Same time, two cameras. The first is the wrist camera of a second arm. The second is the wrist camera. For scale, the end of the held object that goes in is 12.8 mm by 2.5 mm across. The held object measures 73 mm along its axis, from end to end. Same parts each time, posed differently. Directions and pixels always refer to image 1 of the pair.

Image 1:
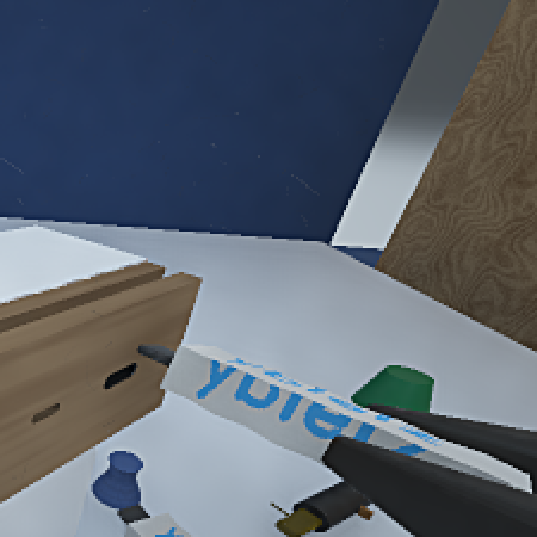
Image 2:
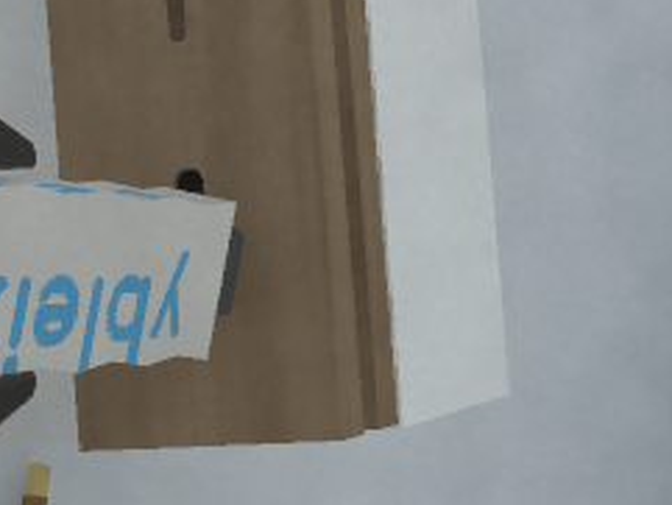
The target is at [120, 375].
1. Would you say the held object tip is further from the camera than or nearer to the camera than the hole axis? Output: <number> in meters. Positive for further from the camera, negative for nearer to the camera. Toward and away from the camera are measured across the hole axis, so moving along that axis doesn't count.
0.0038
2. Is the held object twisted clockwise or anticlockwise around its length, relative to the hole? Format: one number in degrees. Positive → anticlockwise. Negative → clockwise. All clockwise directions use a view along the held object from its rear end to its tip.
-16
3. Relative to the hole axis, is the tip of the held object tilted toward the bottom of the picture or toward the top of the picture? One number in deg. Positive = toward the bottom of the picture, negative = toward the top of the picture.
-1
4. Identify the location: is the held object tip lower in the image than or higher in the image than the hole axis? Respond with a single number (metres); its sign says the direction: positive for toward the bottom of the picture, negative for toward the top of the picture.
-0.0096
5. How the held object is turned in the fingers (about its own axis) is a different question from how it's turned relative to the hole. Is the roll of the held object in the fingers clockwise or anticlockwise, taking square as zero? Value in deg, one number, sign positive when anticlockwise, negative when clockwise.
-11
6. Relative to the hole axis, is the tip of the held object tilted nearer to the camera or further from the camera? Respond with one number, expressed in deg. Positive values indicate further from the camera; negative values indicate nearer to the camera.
2
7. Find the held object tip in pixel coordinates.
[149, 348]
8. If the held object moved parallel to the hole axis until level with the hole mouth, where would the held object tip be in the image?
[143, 346]

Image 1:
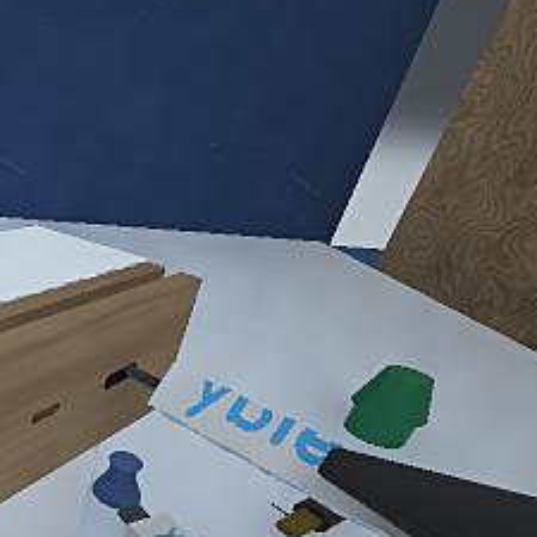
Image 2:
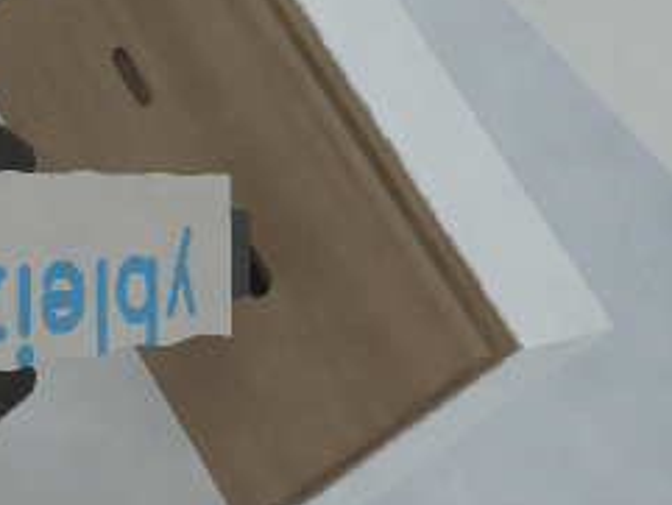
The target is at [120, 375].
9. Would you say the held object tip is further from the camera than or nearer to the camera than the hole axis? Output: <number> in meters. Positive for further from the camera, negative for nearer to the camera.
0.0002
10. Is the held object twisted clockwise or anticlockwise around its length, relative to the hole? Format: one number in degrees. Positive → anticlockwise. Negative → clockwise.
-35
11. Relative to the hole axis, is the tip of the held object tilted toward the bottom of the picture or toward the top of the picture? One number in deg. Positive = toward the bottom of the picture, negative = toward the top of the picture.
-2
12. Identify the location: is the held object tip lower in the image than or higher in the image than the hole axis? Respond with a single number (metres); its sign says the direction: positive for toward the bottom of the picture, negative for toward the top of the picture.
-0.0021
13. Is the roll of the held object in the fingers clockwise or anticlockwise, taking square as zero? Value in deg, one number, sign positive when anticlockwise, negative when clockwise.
0
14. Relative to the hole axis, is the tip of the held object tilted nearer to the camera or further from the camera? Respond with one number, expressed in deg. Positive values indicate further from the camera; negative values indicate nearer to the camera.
-1
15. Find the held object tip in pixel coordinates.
[132, 372]
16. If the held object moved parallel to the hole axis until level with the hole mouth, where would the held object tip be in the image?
[124, 369]

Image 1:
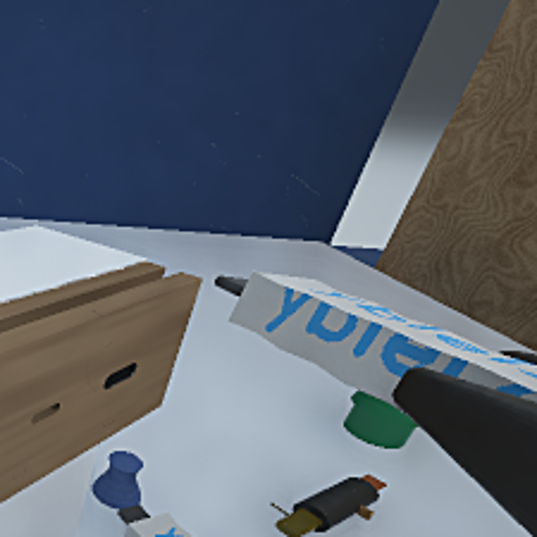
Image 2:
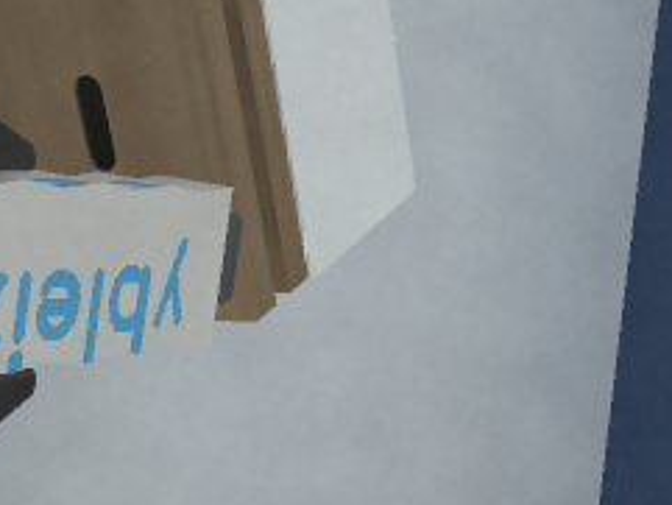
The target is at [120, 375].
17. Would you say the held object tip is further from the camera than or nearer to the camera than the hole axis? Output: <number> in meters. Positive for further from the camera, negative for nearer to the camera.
0.0040
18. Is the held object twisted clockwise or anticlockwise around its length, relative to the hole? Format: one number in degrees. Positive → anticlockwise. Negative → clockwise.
-9
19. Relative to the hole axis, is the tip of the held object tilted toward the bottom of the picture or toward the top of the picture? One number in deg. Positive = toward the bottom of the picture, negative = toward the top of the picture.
-8
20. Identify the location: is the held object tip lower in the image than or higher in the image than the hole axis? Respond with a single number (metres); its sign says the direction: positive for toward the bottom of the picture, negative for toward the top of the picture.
-0.0313
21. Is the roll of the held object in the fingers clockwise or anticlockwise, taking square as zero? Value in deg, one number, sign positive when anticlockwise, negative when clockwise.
-9
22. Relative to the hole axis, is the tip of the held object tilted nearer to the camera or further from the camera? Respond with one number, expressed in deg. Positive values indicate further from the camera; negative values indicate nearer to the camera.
18
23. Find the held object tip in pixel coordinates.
[233, 282]
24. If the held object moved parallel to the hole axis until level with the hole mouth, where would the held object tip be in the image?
[180, 266]

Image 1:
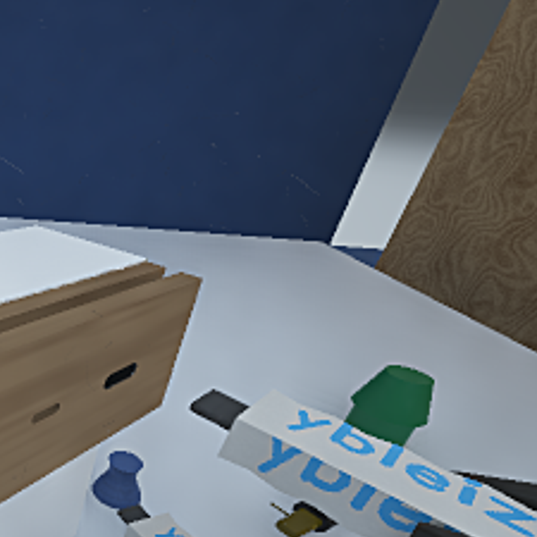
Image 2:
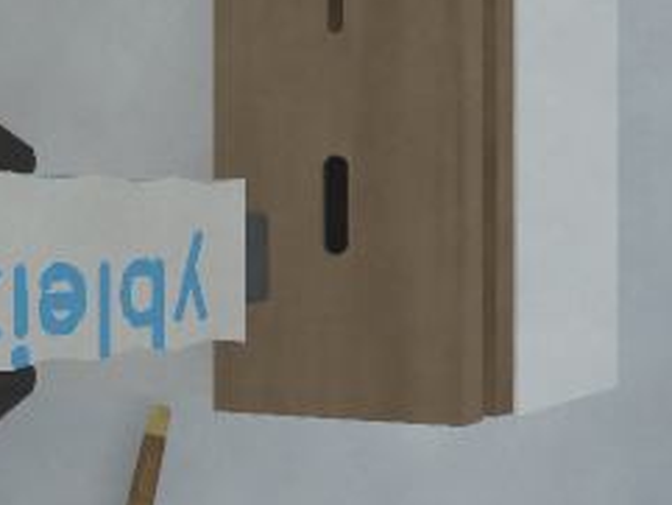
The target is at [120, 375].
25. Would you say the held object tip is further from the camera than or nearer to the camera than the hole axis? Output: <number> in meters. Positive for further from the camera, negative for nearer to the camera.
0.0065
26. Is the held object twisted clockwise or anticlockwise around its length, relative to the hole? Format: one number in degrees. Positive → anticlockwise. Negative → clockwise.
0
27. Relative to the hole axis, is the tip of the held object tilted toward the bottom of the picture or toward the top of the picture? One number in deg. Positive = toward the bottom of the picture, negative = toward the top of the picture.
-2
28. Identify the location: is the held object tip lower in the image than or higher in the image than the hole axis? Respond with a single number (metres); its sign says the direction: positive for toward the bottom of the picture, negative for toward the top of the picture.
-0.0034
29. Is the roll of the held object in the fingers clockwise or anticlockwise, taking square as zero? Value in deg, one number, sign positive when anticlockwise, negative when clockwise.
0
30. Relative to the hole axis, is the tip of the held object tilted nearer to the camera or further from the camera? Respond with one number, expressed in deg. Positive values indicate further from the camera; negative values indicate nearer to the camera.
-1
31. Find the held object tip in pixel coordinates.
[201, 399]
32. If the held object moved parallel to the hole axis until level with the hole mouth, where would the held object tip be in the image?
[135, 368]

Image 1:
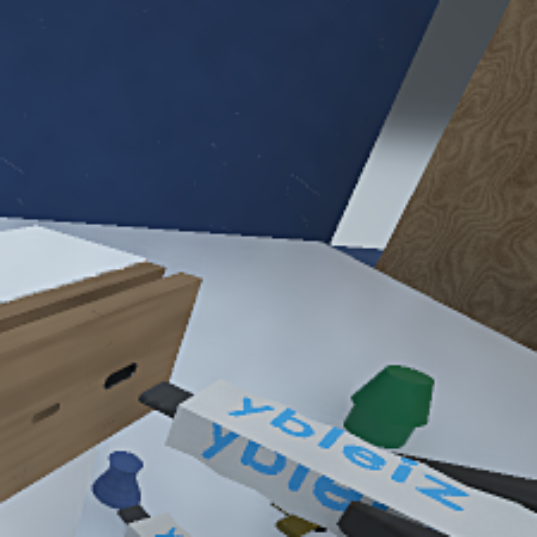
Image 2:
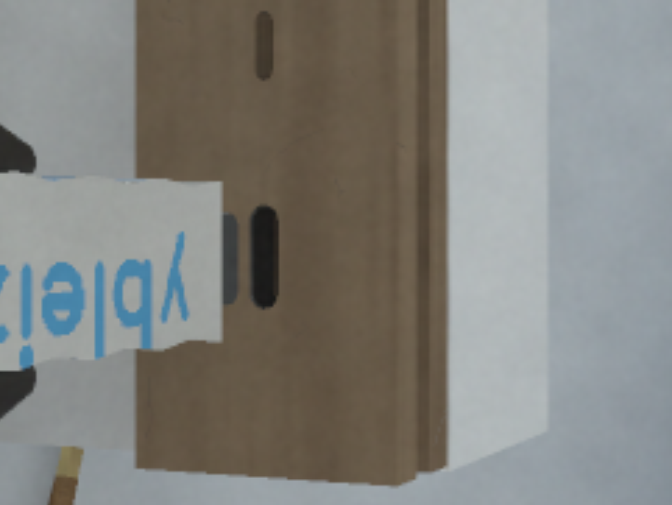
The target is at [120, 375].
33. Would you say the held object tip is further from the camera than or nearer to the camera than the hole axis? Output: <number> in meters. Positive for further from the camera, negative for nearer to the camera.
0.0000
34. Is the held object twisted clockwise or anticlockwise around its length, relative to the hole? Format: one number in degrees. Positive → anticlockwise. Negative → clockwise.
0
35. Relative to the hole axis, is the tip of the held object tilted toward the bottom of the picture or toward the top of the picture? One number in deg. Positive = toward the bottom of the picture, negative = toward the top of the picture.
0
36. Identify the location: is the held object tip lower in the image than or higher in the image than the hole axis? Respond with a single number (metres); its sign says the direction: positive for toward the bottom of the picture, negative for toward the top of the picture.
0.0000
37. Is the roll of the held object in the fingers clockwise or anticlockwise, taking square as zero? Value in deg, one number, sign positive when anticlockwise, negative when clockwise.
0
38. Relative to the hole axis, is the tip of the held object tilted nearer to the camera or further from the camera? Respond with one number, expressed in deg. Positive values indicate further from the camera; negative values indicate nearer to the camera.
0
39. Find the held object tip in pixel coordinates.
[151, 390]
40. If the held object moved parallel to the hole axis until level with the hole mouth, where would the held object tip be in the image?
[120, 375]

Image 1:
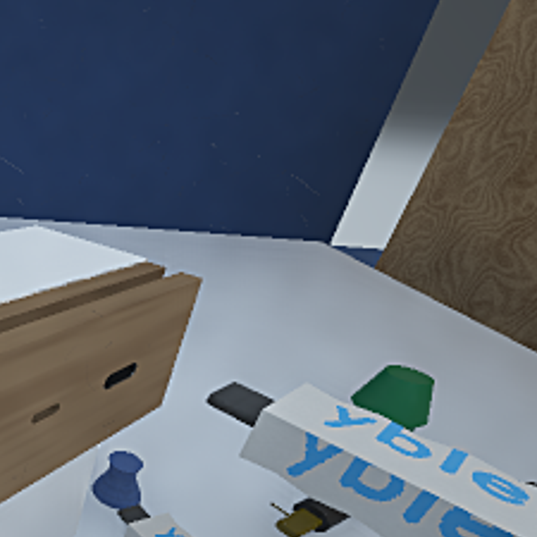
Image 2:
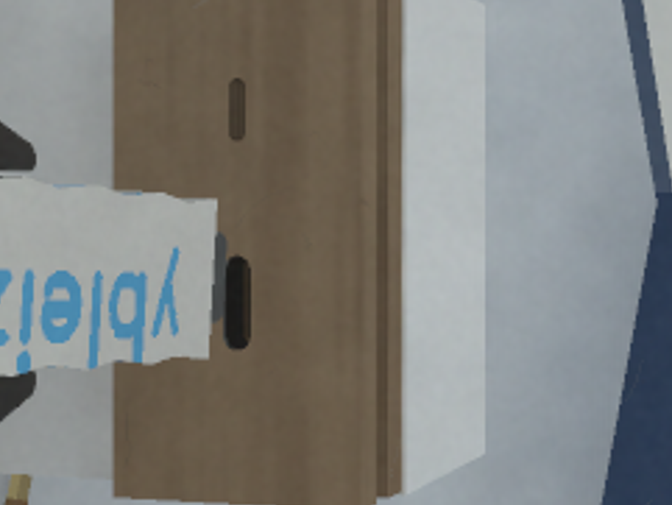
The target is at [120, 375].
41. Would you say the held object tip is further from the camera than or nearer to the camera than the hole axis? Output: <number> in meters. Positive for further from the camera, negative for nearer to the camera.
-0.0094
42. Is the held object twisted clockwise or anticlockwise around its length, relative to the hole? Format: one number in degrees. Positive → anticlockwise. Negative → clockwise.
-2
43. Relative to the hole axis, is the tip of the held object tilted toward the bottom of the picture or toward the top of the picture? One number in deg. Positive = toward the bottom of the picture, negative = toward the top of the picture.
-3
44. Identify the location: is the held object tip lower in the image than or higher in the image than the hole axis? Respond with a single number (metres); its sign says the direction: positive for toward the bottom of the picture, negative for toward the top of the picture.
-0.0064
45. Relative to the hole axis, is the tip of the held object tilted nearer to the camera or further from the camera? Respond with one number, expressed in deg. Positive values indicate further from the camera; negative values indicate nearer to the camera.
1
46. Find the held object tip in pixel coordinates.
[220, 392]
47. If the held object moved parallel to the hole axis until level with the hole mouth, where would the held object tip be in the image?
[118, 346]
